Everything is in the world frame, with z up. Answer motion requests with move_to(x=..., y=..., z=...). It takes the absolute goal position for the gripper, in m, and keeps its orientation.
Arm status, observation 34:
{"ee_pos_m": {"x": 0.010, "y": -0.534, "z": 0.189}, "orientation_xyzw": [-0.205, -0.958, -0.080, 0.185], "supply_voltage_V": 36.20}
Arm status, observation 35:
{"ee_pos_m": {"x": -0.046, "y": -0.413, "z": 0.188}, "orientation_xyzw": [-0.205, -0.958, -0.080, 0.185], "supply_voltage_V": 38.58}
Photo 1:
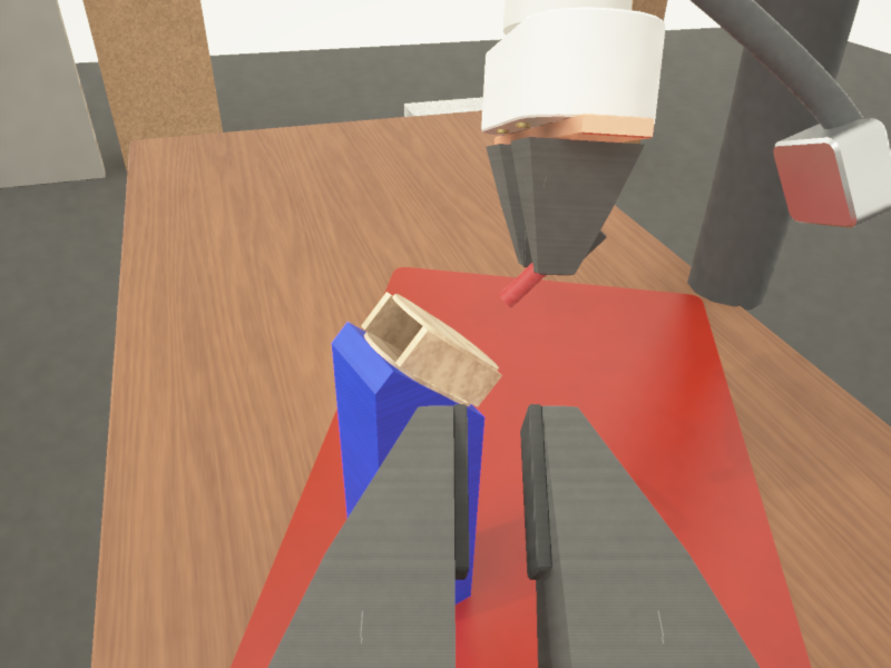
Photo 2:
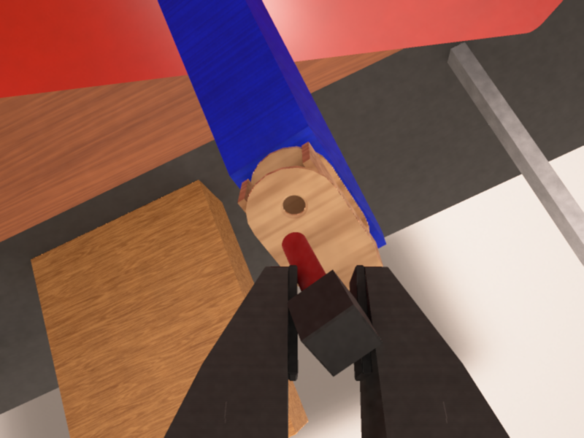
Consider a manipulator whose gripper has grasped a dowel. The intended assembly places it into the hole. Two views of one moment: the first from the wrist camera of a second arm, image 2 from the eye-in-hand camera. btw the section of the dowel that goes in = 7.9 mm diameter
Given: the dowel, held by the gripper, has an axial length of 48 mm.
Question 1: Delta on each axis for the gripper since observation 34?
{"x": -0.056, "y": 0.121, "z": -0.001}
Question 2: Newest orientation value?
[-0.205, -0.958, -0.080, 0.185]
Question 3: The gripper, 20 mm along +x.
move_to(x=-0.026, y=-0.413, z=0.188)
